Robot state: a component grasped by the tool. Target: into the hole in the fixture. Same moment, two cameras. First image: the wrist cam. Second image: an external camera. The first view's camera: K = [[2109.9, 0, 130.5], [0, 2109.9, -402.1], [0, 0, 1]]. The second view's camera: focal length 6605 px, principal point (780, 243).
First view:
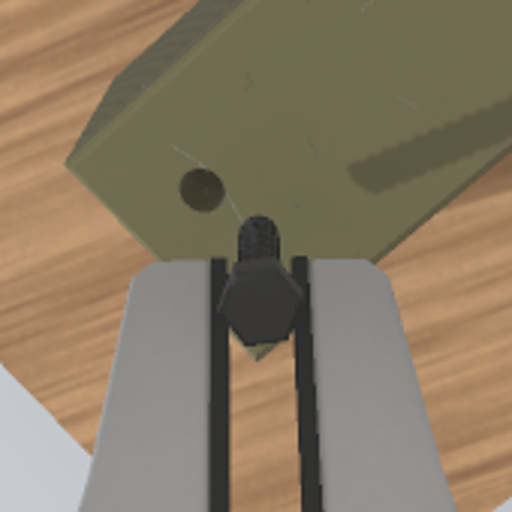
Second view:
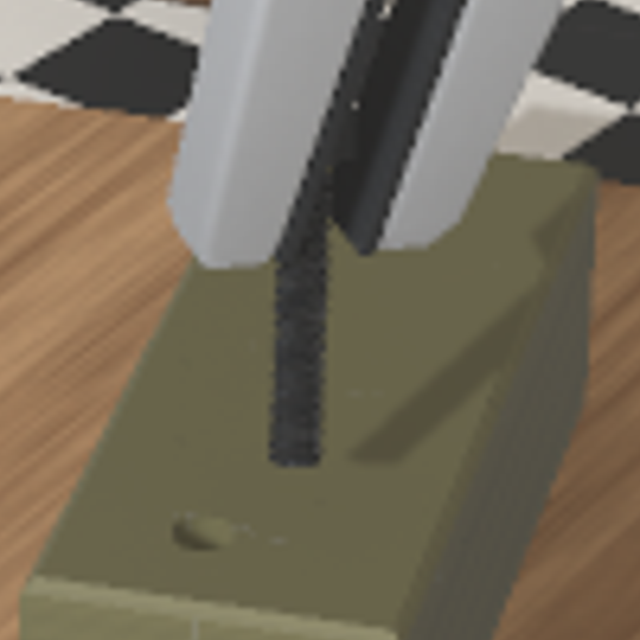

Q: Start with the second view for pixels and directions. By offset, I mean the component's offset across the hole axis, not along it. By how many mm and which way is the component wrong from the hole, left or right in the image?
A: 5 mm right
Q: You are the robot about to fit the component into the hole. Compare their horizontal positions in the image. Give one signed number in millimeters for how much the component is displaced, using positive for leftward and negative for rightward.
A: -5 mm
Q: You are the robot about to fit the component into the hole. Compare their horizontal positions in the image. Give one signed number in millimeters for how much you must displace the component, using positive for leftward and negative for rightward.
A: +5 mm
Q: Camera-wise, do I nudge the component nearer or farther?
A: nearer
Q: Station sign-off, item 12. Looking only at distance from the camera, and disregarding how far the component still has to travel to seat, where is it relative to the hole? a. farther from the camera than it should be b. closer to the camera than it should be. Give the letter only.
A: a
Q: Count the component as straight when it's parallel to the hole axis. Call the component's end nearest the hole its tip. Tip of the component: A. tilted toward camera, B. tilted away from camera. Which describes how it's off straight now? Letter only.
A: A
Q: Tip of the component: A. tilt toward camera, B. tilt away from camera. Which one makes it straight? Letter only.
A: B
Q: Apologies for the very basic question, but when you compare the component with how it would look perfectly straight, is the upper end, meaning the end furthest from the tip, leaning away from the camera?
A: Yes
